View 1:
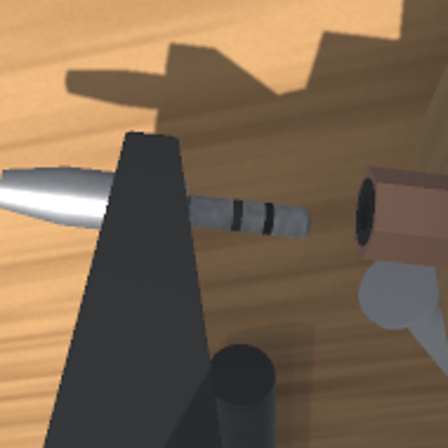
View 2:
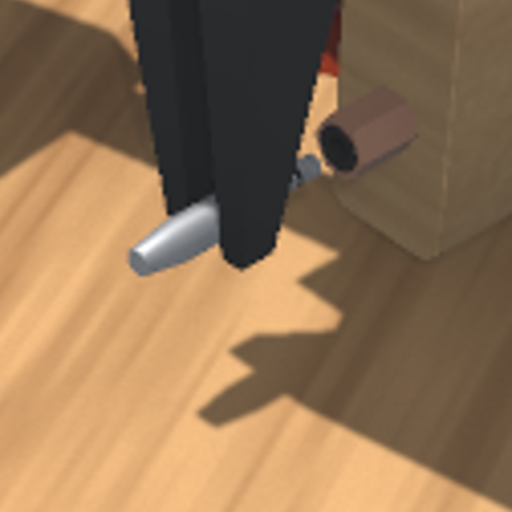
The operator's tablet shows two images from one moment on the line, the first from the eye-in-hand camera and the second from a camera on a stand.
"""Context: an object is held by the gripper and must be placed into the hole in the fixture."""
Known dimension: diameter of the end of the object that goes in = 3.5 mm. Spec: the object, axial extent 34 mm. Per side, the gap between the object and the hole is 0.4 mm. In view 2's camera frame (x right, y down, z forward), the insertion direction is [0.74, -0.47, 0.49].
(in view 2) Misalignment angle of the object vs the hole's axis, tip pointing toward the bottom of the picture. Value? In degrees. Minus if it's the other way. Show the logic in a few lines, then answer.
Tip at (315, 163)
30 mm back along its center line: (160, 249)
If it were straight, that would be at (160, 249)
The difference has a component of 0.0 px toward the bottom of the picture
At about 7.2 px/mm, that's 0.0 / 7.2 = 0.0 mm
Its back end leans asin(0.0 / 30) = 0° that way
Final answer: 0
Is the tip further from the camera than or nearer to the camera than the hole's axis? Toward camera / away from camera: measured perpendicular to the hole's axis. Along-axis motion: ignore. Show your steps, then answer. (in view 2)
View 2: tip at (315, 163), hole at (338, 148)
View 1: tip at (308, 223), hole at (365, 211)
Let g be the gap along the axis, d the offset away from view 2's camera, and s the offset downward in view 2
s ≈ 0.2 mm
In view 2 it looks 3.9 mm out along the axis: 0.82 g + 0.58 d = 3.9
In view 1 it looks 2.0 mm across the axis (down is positive): -1.0 d - 0.06 s = 2.0
Solving: g = 6.2 mm, d = -2.0 mm
Final answer: nearer
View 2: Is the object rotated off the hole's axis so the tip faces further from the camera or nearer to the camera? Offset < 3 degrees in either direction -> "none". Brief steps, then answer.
If it were straight, the object would be seen about 55° from end-on
It's seen about 55° from end-on
Its back end leans 55 - 55 = 0°
Final answer: none
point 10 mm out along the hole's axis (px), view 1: (276, 201)
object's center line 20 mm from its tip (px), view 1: (130, 203)
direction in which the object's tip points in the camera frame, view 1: [0.99, 0.12, 0.03]
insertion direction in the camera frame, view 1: [0.99, 0.12, 0.03]
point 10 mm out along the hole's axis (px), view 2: (288, 176)
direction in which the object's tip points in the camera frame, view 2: [0.74, -0.47, 0.49]
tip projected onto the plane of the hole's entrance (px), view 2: (346, 145)
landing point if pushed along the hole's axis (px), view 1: (363, 229)
